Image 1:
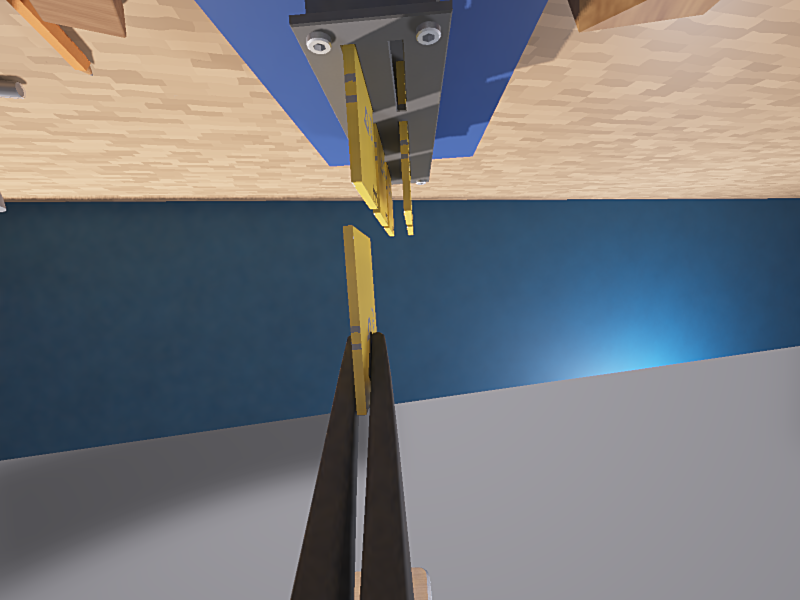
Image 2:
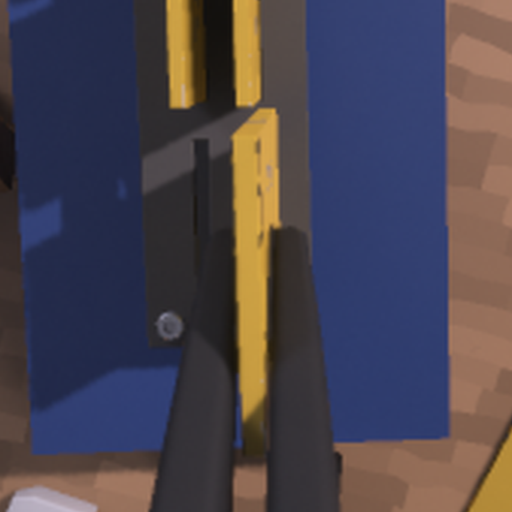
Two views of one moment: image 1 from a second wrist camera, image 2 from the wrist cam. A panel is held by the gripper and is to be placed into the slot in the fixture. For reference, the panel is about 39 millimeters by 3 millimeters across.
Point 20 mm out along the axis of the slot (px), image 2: [192, 243]
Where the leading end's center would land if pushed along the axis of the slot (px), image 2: [277, 183]
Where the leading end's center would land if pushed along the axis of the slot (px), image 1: [350, 101]
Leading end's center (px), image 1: [358, 233]
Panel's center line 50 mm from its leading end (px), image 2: [253, 283]
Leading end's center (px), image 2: [271, 216]
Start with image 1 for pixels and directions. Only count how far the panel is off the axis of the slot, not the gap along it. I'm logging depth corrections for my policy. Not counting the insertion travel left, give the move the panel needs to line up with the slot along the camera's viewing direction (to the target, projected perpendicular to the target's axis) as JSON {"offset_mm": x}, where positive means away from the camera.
{"offset_mm": -10.9}
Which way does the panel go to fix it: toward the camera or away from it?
Toward the camera, 10.9 mm.
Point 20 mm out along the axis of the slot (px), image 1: [402, 148]
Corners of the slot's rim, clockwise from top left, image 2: [192, 140], [207, 140], [213, 310], [199, 310]
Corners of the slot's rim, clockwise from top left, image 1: [389, 41], [402, 40], [406, 110], [397, 111]
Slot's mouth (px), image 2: [203, 226]
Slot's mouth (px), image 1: [399, 82]
